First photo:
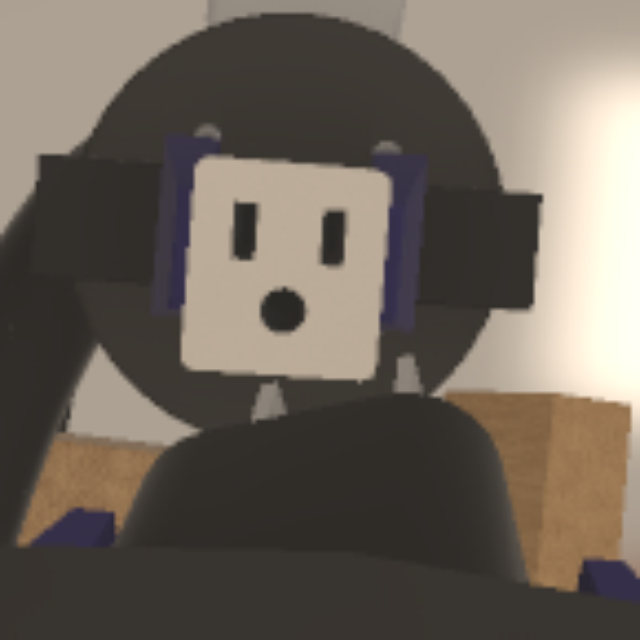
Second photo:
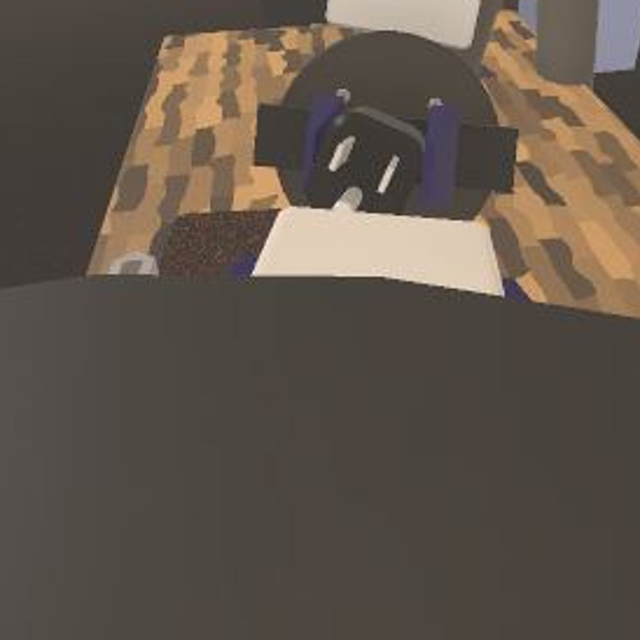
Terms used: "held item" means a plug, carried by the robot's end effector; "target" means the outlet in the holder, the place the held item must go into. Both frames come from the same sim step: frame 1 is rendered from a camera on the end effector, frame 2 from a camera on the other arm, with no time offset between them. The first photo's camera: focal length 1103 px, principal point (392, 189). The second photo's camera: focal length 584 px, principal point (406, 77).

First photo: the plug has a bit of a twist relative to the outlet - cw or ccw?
ccw

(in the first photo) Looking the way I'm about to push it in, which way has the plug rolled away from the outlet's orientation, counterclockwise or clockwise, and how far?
Counterclockwise, 18°.

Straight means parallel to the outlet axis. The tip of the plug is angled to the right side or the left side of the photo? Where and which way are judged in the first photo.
It is angled to the right side.

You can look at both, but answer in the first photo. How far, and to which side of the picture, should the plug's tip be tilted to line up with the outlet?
6° to the left

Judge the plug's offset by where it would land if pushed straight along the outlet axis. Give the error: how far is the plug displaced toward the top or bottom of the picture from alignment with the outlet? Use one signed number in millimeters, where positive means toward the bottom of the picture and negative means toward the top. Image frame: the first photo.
+10.7 mm

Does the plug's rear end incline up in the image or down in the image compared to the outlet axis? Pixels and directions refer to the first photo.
down
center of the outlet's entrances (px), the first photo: (286, 270)
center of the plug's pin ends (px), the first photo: (358, 447)
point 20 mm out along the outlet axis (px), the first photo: (284, 286)
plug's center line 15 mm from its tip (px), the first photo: (348, 542)
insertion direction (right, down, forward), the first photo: [-0.08, -0.03, 1.00]
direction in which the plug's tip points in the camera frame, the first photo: [0.02, -0.28, 0.96]
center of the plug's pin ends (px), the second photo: (351, 189)
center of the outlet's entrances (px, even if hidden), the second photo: (376, 314)
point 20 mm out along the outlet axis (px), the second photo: (383, 236)
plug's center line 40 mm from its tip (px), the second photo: (372, 162)
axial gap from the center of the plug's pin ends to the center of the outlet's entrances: 56.4 mm
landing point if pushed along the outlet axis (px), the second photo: (312, 370)
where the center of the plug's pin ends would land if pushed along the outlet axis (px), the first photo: (338, 344)
